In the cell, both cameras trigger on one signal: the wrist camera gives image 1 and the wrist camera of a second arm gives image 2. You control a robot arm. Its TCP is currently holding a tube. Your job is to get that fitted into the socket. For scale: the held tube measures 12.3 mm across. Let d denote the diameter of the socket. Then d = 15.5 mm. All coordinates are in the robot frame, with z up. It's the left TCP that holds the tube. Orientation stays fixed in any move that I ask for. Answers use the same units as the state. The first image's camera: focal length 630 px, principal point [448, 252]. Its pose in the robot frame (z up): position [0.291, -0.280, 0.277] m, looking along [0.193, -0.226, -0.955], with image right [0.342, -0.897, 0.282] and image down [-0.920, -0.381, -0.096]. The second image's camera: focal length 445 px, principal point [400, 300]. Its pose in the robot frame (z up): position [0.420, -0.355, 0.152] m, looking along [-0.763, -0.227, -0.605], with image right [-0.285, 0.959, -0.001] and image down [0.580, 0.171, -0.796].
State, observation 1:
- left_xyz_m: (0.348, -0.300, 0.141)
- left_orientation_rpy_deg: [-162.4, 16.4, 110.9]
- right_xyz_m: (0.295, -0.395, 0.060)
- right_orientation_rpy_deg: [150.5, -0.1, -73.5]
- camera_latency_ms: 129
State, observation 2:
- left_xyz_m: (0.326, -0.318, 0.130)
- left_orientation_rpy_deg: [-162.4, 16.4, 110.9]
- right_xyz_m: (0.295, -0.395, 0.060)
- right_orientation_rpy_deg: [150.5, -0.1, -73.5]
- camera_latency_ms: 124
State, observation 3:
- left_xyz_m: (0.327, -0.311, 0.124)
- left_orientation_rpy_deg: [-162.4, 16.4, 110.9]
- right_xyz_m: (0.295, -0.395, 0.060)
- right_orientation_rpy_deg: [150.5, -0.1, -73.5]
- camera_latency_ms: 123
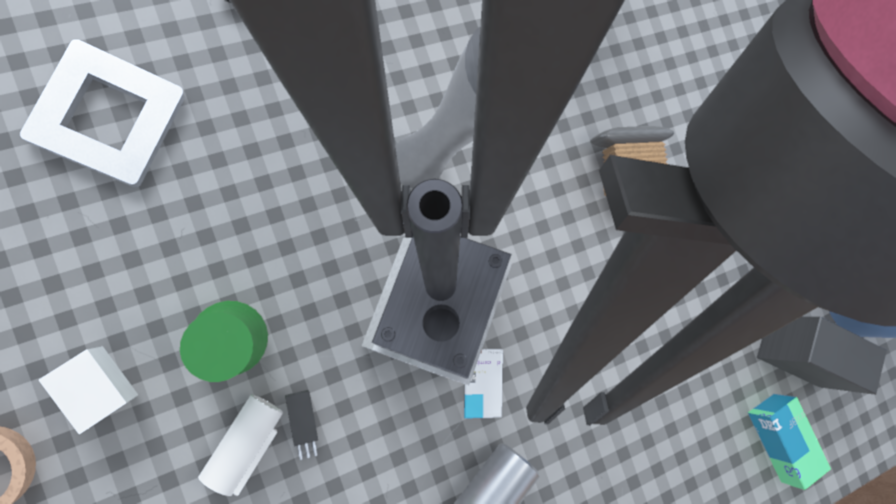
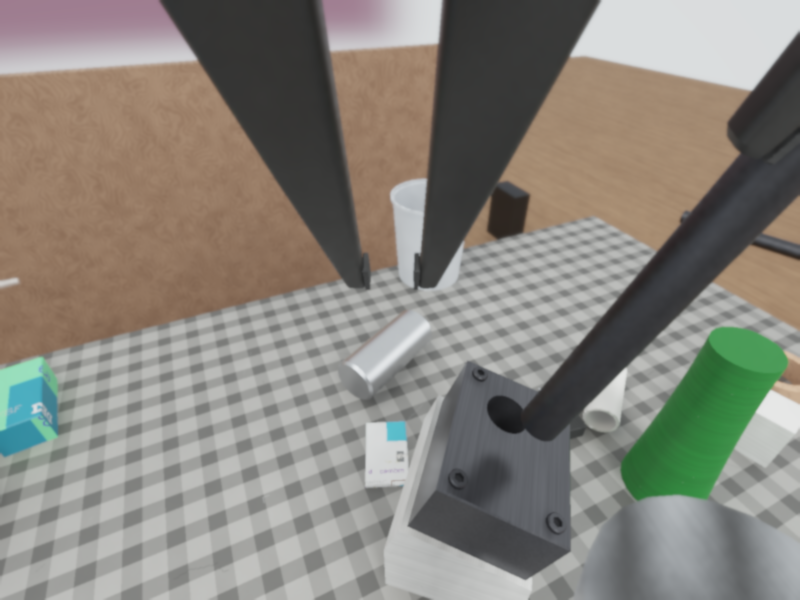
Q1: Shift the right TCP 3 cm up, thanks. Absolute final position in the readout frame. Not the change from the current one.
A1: (0.295, -0.395, 0.090)
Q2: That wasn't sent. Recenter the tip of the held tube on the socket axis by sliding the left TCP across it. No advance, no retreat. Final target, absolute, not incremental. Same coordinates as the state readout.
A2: (0.315, -0.315, 0.125)
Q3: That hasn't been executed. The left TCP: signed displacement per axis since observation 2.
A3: (0.001, 0.007, -0.006)
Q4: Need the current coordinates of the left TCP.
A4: (0.327, -0.311, 0.124)
